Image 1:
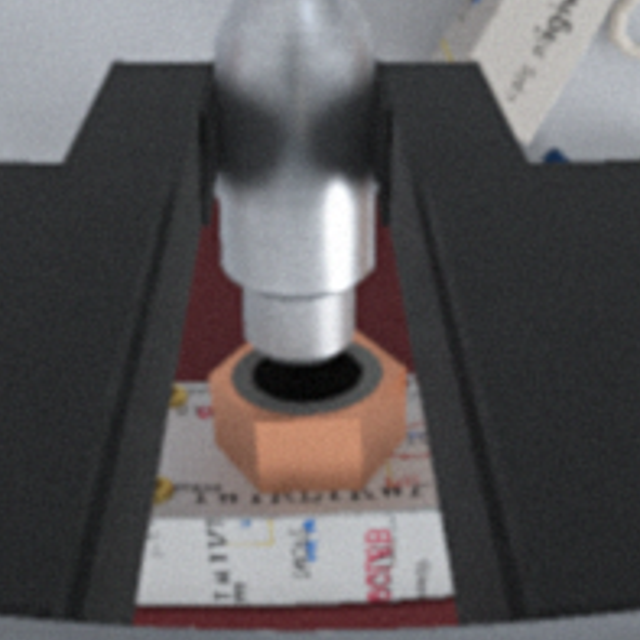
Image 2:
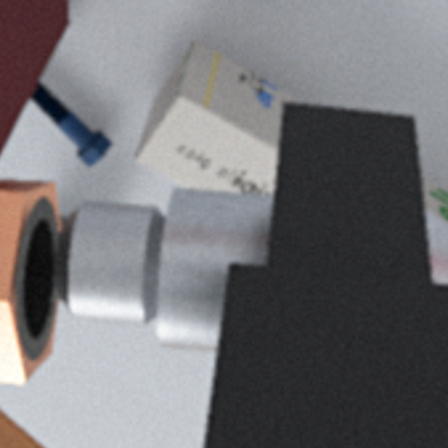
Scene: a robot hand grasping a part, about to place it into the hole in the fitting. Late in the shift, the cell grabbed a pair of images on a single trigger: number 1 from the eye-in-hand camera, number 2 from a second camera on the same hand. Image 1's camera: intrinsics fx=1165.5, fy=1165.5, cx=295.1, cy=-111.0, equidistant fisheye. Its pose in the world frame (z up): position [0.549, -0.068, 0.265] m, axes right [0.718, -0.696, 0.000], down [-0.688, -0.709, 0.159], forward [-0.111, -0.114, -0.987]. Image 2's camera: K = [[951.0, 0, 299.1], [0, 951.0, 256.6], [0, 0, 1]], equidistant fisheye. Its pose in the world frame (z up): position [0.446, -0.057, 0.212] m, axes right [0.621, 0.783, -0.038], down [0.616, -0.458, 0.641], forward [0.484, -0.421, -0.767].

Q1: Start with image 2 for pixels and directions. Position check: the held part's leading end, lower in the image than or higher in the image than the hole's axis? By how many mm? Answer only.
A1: Higher, 3 mm

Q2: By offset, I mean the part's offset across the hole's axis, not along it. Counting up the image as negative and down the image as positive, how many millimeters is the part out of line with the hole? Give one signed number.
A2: -3 mm

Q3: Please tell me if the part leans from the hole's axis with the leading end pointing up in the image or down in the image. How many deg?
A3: Up, 1°

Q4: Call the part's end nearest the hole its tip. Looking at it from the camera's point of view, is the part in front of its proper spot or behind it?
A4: behind

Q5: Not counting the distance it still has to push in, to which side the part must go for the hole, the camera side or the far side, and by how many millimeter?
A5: To the camera side, 2 mm.
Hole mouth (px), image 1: [307, 373]
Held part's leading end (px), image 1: [300, 344]
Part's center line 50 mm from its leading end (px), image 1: [293, 10]
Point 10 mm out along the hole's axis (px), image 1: [304, 313]
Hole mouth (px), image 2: [39, 278]
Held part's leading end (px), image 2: [65, 258]
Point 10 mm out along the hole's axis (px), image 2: [113, 284]
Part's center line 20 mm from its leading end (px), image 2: [215, 271]
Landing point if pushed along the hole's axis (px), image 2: [45, 256]
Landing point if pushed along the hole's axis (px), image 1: [300, 360]
